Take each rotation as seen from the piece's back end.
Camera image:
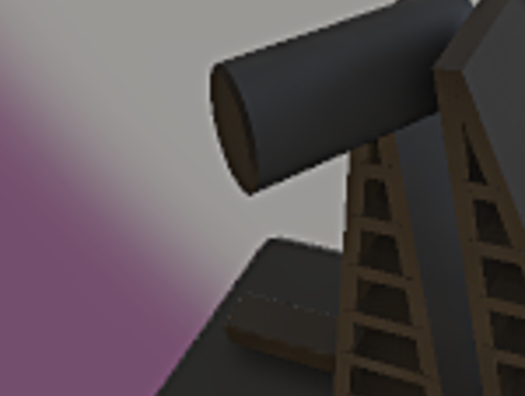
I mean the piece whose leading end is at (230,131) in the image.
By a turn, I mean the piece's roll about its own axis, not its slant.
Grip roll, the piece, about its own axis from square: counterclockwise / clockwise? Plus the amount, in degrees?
Clockwise, 16°

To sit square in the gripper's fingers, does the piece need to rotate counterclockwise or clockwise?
Counterclockwise
